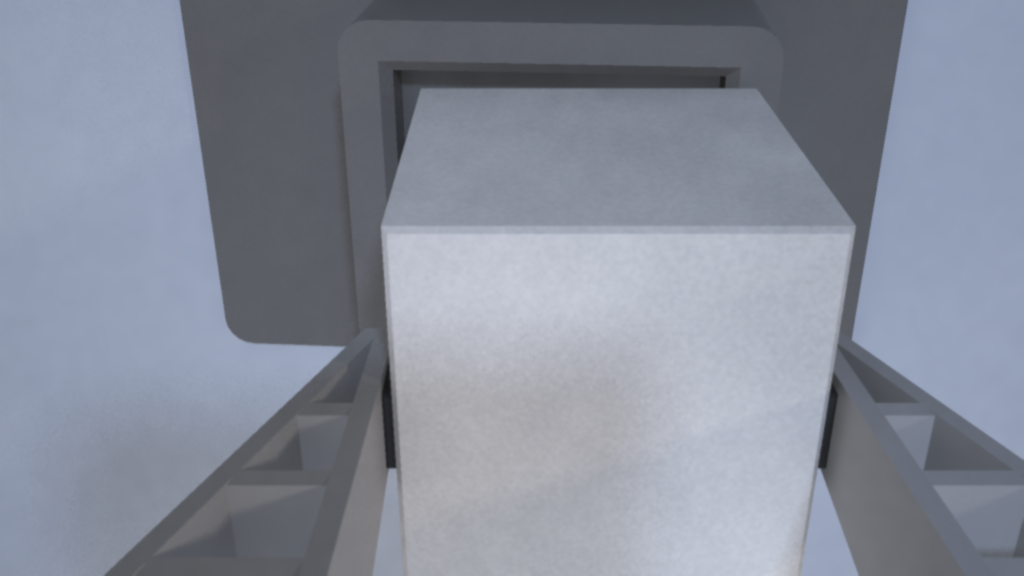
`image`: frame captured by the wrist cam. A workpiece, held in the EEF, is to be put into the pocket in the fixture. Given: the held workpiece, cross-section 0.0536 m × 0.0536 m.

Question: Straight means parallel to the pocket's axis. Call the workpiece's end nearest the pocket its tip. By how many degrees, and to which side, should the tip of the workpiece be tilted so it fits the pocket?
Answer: 4° to the right

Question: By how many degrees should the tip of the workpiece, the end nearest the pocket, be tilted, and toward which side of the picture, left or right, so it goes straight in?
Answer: 4° to the right

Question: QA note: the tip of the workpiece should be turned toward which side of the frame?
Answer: Right

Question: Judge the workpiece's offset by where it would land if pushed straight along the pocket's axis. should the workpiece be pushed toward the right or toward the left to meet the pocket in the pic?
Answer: toward the left
